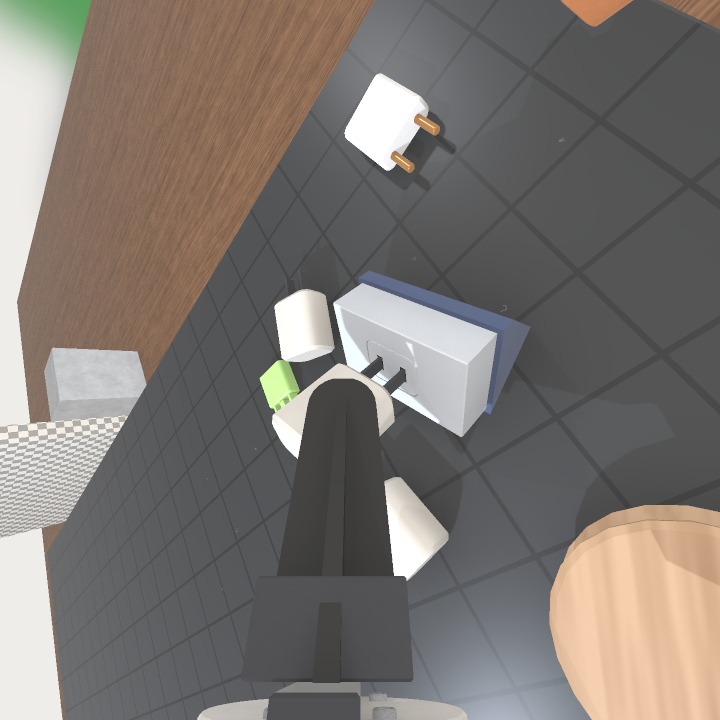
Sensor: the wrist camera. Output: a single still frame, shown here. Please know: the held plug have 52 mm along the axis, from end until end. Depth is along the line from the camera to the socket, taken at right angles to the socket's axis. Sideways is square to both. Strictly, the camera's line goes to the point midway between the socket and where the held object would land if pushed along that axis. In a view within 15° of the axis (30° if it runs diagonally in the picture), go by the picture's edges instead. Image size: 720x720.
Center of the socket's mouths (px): [391, 368]
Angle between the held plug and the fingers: 43°
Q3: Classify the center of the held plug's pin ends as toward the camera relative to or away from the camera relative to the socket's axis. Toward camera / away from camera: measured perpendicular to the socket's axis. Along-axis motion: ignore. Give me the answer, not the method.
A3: Toward
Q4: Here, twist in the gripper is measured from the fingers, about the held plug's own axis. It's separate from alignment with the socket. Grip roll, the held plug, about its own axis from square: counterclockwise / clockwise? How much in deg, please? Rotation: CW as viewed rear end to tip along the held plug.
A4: Counterclockwise, 11°
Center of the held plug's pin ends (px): [392, 368]
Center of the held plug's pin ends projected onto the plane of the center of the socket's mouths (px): [393, 367]
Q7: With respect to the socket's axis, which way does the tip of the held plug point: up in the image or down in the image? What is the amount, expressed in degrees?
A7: 0°
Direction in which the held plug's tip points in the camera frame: [0.69, -0.56, 0.46]
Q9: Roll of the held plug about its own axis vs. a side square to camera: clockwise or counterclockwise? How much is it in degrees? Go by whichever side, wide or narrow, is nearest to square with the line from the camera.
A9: Counterclockwise, 36°
